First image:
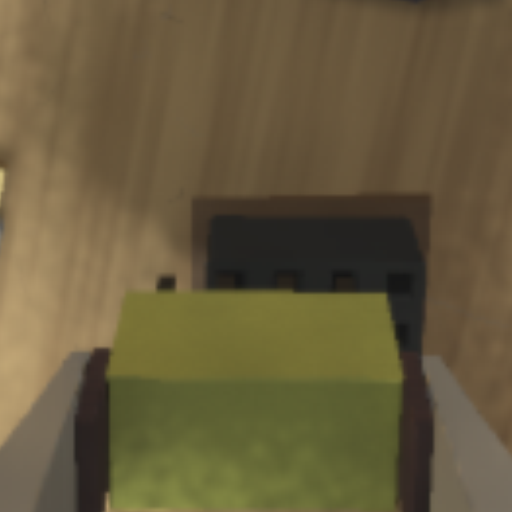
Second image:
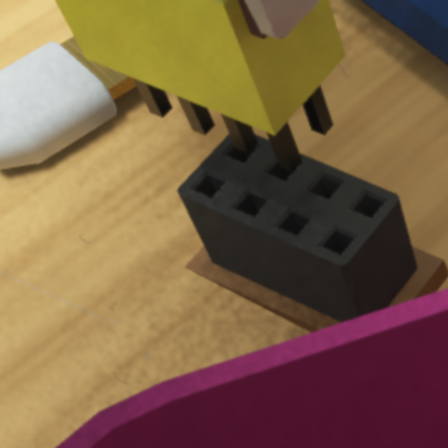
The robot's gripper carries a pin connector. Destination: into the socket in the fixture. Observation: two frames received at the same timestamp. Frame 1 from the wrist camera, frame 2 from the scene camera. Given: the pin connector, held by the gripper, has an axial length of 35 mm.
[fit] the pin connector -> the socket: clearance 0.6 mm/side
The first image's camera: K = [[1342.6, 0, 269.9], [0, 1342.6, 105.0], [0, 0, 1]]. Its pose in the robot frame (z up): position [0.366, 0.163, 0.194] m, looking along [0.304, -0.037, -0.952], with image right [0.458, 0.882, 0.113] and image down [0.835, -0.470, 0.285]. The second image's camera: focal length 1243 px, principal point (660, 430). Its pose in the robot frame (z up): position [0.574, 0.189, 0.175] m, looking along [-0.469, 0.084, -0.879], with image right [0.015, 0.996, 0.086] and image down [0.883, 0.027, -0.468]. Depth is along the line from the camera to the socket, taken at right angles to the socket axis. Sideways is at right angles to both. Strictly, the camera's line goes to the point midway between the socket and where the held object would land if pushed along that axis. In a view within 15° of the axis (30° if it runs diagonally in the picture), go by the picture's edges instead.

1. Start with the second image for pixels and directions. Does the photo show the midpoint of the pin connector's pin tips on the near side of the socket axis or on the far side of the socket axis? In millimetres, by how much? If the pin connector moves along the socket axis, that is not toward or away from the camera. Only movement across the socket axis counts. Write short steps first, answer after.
The second image: leading end at (241, 119), socket at (288, 194)
The first image: leading end at (255, 310), socket at (315, 310)
Let g be the gap along the axis, d the offset away from the second image's camera, and s the offset to the right in the second image
s ≈ -2.4 mm
In the second image it looks 12.5 mm out along the axis: 0.69 g + 0.72 d + 0.01 s = 12.5
In the first image it looks -0.8 mm out along the axis: 0.43 g - 0.65 d - 0.63 s = -0.8
Solving: g = 8.5 mm, d = 9.2 mm
Answer: 9.2 mm to the far side
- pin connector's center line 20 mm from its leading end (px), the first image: (254, 382)
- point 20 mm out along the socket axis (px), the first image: (322, 376)
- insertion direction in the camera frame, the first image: [-0.02, -0.28, 0.96]
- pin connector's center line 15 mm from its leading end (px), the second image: (209, 41)
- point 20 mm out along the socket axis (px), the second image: (251, 97)
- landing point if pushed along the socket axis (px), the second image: (257, 157)
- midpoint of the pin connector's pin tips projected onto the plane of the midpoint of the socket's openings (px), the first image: (255, 285)
